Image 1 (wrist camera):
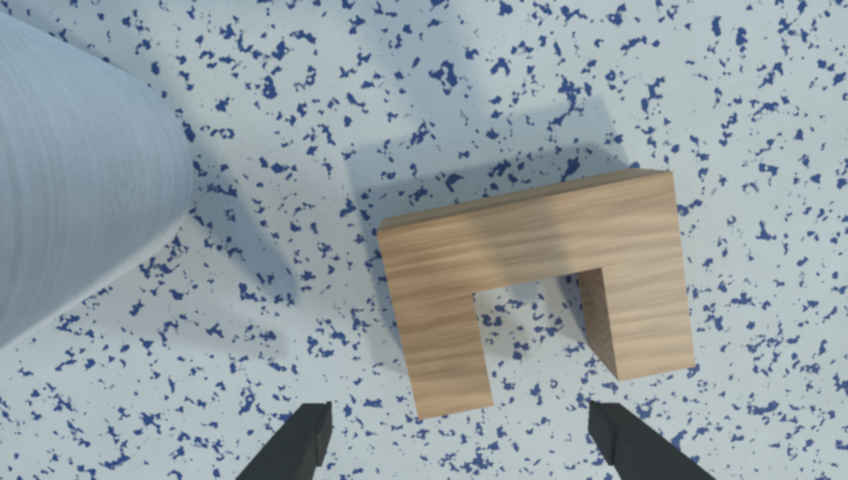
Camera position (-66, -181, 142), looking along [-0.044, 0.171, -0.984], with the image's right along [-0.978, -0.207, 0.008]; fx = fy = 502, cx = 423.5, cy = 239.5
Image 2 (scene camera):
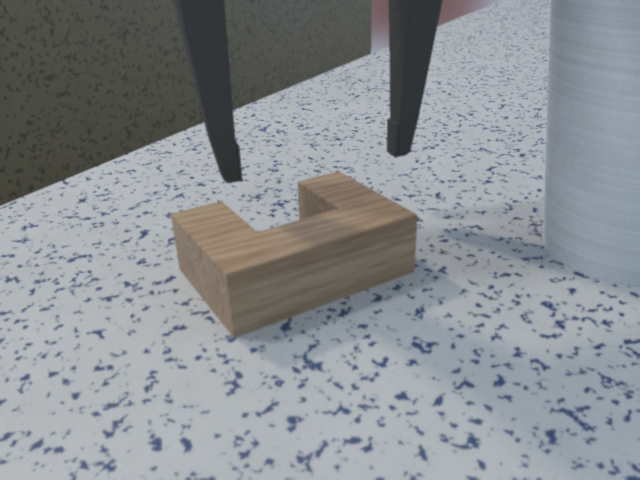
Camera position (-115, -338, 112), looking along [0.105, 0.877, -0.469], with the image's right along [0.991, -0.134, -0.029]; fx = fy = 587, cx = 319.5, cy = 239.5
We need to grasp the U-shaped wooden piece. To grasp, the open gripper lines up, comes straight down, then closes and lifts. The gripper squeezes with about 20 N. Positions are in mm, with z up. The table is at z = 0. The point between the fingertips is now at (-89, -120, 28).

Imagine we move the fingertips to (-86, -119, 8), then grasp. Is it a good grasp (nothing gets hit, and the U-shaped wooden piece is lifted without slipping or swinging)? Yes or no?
Yes
